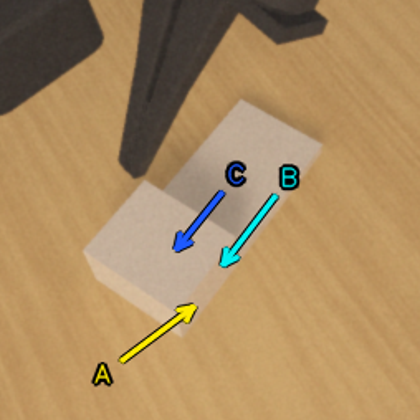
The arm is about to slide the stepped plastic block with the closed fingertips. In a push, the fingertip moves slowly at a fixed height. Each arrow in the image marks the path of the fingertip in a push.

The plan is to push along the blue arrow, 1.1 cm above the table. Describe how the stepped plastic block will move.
It slides along with almost no turn.
